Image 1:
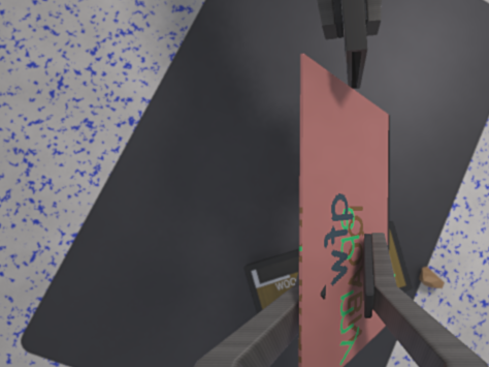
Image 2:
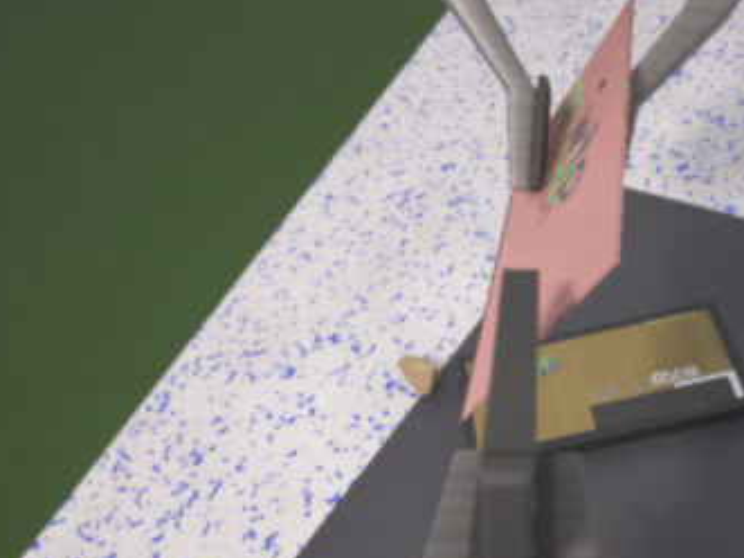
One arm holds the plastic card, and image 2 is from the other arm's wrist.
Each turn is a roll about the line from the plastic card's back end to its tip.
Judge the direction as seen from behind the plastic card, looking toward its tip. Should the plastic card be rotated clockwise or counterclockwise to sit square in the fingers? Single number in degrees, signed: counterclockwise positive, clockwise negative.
-30
